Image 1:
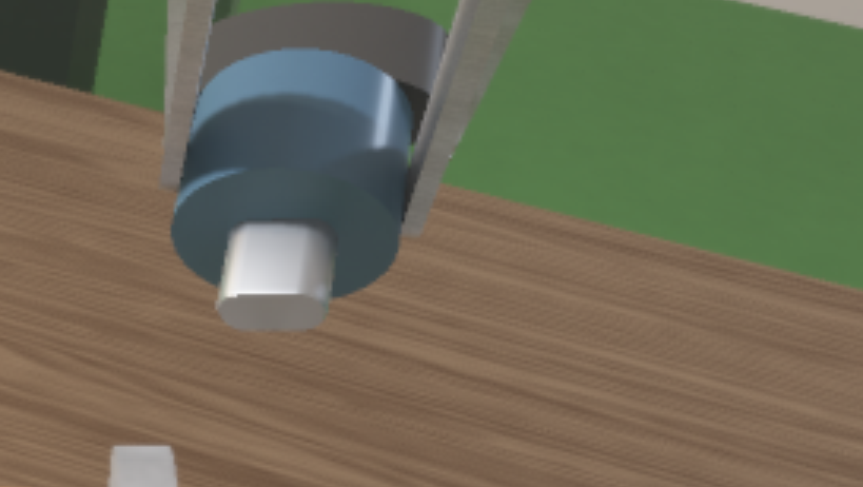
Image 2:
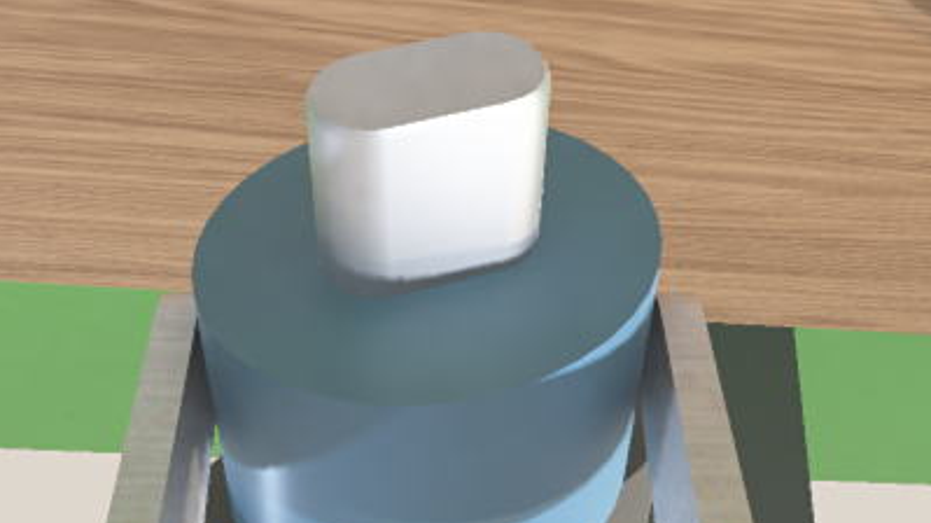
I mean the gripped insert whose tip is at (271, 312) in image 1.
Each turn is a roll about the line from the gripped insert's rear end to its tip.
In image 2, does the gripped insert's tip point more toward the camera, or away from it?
toward
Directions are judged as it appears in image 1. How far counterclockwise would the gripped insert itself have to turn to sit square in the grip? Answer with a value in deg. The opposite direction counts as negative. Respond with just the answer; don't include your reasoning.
-18
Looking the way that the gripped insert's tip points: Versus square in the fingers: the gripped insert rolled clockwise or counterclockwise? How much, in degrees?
clockwise, 18°
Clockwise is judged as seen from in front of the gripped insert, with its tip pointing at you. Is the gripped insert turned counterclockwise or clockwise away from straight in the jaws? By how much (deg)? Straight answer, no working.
counterclockwise, 18°
